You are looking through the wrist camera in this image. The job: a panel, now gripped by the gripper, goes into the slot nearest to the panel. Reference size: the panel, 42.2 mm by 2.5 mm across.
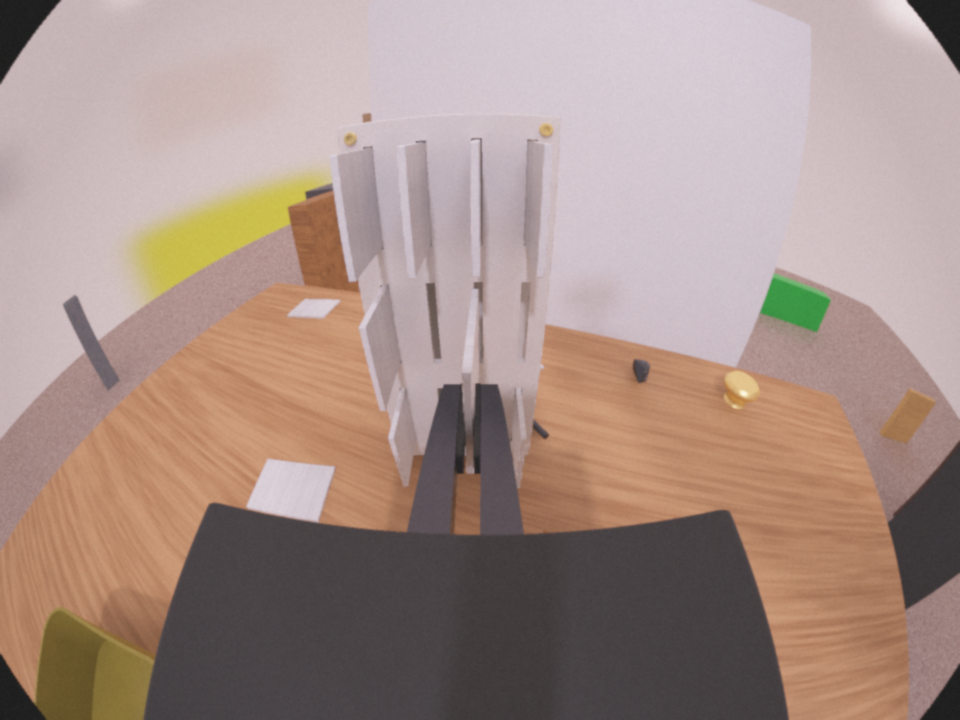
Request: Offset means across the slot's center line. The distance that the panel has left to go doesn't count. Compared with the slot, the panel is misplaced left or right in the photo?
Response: Left
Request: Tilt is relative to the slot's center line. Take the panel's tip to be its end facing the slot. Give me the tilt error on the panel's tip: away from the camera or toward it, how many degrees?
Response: Away from the camera, 4°
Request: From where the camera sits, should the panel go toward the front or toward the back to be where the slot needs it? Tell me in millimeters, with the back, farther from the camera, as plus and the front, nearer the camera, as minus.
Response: +2.0 mm
